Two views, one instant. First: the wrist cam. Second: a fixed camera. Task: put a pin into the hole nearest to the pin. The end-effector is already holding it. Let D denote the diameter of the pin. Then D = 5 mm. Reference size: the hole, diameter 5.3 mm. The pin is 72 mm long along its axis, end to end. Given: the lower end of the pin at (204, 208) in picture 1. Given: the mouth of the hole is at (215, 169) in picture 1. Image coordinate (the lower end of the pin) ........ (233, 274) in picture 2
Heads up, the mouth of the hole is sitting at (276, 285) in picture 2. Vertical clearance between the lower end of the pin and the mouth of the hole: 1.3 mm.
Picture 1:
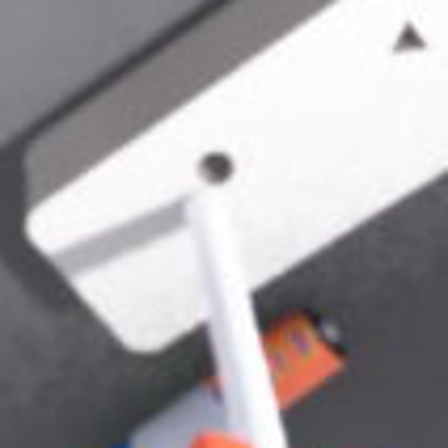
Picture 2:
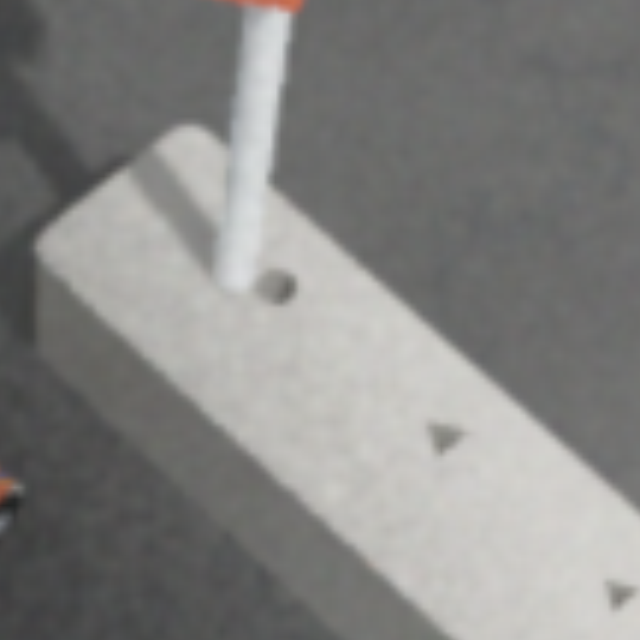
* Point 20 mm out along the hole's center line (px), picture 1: (232, 242)
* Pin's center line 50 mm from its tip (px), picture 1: (252, 417)
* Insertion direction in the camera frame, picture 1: [0.05, -0.47, 0.88]
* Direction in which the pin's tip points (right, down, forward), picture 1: [0.05, -0.45, 0.89]
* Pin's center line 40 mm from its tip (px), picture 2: (260, 69)
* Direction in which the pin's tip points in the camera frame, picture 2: [0.01, 0.38, 0.93]
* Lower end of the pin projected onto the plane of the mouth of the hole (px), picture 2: (233, 280)
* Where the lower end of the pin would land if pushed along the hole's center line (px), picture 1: (203, 203)
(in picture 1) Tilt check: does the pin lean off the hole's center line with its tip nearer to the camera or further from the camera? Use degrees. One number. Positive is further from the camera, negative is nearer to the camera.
1
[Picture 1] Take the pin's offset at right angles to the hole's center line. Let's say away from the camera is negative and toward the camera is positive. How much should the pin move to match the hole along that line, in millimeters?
+5 mm
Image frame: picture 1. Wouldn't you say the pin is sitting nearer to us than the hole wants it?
No
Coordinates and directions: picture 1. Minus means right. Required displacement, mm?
-3 mm
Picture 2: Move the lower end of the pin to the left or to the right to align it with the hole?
Right
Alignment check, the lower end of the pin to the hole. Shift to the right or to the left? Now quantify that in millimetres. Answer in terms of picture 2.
Right, 5 mm
